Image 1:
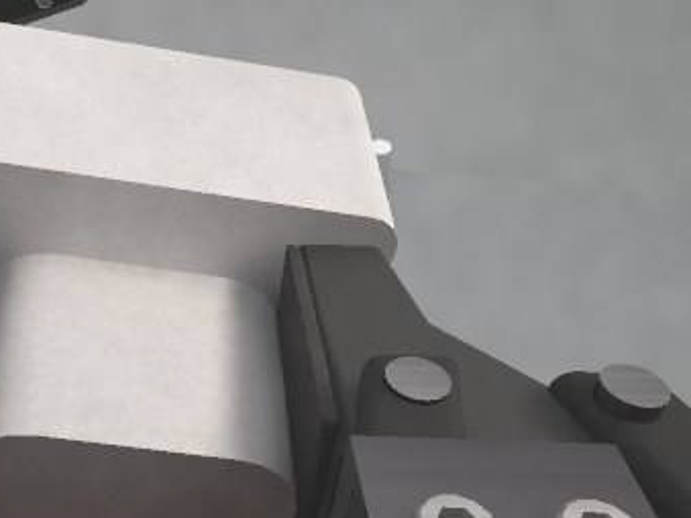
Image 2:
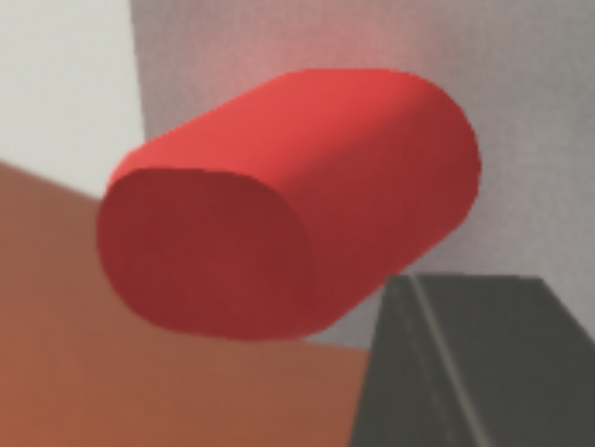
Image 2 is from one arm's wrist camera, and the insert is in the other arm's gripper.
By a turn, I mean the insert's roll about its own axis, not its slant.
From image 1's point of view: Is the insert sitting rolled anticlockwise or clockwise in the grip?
Clockwise
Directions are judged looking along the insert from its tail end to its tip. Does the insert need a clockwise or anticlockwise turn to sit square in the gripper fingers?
Anticlockwise
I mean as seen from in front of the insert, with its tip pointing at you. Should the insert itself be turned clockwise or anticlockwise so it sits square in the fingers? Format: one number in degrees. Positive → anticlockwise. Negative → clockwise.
-8
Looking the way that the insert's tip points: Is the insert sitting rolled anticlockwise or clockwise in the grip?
Clockwise
